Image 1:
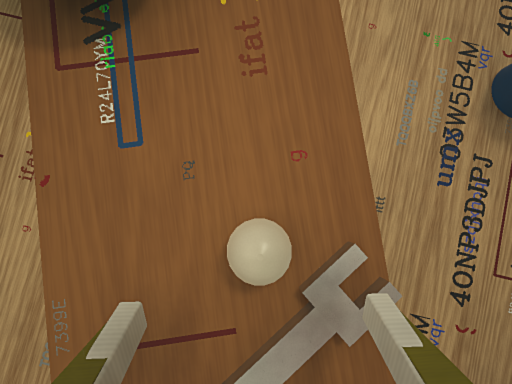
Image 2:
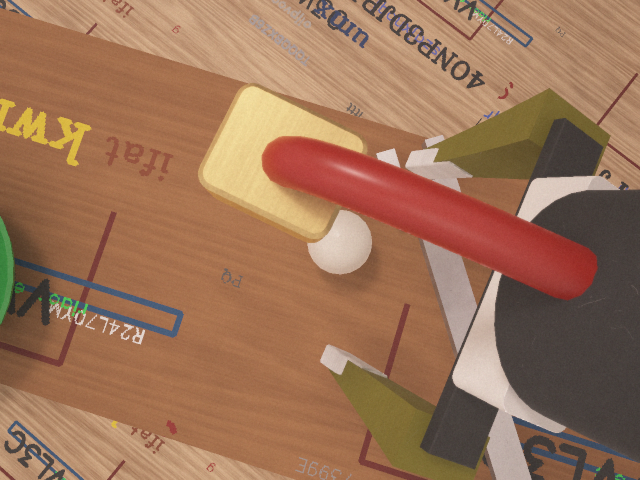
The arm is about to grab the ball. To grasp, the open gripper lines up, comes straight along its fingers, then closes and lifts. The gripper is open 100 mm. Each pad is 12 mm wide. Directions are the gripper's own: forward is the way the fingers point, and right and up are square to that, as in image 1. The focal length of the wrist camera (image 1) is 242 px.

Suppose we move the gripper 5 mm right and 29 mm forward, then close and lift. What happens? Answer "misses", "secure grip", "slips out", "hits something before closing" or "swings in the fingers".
secure grip

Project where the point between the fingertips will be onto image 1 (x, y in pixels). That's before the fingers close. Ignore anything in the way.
(263, 267)

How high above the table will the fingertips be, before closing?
18 mm

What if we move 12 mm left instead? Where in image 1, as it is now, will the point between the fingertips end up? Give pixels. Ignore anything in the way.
(228, 311)

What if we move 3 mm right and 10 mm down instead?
(261, 326)

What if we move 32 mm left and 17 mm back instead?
(173, 349)

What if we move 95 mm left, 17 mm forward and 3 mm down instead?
(71, 295)

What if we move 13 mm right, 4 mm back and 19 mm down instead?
(284, 347)

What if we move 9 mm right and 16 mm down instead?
(274, 335)

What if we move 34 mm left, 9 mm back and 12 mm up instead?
(171, 308)
